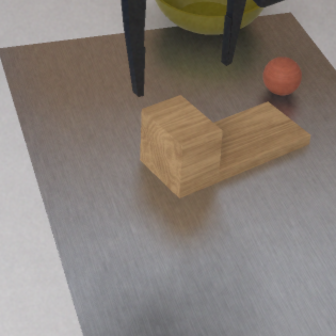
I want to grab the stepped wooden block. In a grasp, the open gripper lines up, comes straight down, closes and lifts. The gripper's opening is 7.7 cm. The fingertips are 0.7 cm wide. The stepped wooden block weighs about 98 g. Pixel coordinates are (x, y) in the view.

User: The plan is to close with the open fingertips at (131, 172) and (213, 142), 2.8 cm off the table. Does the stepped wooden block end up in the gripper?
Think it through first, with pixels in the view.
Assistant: Way in: clear.
The fingers overlap it by 2.3 cm from their tips.
Width at the pads: 3.7 cm
Once gripped, the pads press on it head-on.
Weight: about 98 g
Center of mass: (201, 143), 2.7 cm horizontally from the middle of where it's gripped
The pads can hold that.
Answer: Yes.
